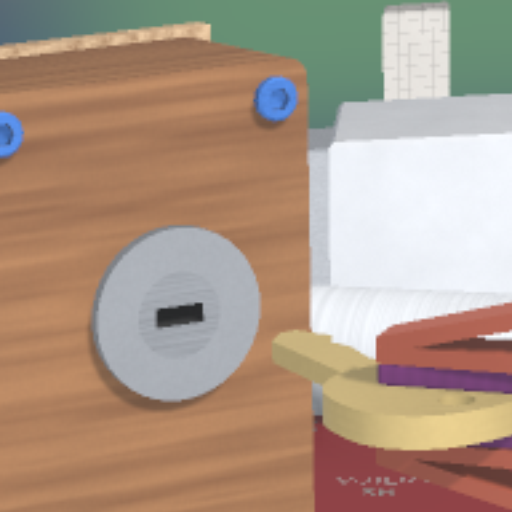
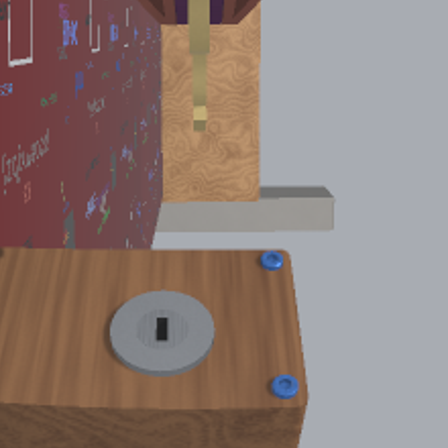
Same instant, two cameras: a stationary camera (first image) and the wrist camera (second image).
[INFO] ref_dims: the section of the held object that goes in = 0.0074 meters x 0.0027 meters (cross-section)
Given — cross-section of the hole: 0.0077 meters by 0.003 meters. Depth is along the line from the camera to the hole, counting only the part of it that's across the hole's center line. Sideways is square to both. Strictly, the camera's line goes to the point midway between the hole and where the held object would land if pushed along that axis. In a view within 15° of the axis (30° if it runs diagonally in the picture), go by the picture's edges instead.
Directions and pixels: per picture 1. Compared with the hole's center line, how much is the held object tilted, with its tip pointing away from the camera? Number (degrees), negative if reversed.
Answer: -3

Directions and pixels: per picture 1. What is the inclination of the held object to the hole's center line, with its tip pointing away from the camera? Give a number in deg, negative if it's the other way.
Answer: -3

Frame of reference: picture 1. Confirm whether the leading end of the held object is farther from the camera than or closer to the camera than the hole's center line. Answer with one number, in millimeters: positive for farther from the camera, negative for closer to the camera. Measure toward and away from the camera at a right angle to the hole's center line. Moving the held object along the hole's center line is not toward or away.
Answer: -11.8

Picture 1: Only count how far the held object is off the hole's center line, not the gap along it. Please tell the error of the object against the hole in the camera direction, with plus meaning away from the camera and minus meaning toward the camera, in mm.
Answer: -11.8 mm

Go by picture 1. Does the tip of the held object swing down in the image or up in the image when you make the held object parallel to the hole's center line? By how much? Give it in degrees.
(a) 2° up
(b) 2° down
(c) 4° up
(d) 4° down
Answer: a

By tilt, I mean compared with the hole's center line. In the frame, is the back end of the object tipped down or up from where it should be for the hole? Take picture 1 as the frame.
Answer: up

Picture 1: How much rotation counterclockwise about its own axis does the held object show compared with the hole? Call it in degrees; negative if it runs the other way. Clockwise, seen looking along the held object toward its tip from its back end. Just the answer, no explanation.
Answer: 0

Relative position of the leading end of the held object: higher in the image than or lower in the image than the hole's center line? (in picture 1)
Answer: higher
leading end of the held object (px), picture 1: (288, 342)
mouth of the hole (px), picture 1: (179, 315)
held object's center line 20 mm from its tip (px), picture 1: (370, 378)
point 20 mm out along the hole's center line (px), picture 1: (230, 344)
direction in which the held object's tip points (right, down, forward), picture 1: [-0.32, -0.33, 0.89]
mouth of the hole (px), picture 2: (162, 329)
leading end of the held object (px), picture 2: (199, 127)
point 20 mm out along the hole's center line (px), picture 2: (158, 276)
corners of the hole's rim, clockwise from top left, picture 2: (156, 317), (168, 317), (167, 340), (155, 340)
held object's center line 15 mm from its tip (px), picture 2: (199, 68)
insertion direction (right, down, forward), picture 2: [0.00, 0.82, 0.57]
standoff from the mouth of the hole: 57.3 mm
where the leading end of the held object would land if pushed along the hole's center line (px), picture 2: (200, 306)
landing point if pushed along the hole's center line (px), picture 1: (129, 258)
